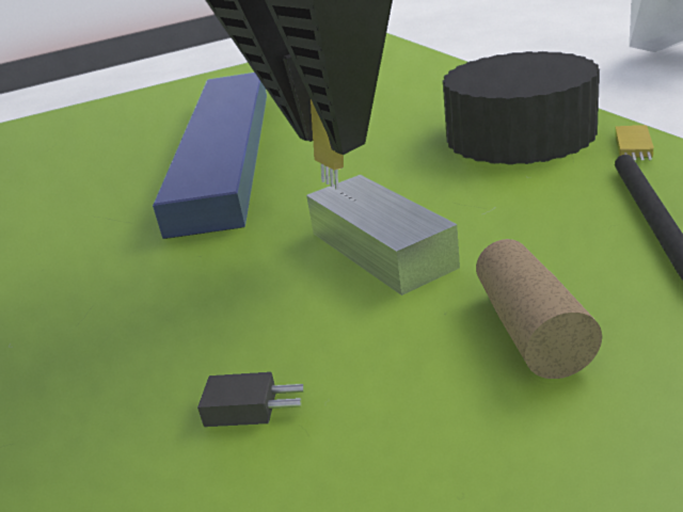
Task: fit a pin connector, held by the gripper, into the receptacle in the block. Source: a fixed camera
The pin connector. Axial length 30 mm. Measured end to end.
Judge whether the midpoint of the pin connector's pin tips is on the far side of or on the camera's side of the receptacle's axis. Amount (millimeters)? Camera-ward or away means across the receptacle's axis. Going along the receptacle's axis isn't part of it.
Camera's side, 3.9 mm

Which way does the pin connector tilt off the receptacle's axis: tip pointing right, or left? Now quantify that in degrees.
Left, 6°

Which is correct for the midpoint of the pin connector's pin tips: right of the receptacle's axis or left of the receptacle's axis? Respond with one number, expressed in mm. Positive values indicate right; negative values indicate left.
-5.1

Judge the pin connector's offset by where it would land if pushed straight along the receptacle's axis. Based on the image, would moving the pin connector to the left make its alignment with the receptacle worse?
Yes
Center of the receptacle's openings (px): (348, 196)
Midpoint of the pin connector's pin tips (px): (329, 185)
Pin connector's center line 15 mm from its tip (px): (327, 139)
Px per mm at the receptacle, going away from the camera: 1.3
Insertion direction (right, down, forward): [0.14, 0.86, 0.49]

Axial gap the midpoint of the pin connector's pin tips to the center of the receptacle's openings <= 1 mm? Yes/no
No
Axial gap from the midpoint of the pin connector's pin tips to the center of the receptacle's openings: 6.5 mm
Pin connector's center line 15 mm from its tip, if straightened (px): (322, 140)
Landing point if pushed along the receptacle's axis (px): (332, 204)
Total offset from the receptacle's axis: 6.4 mm
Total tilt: 6°
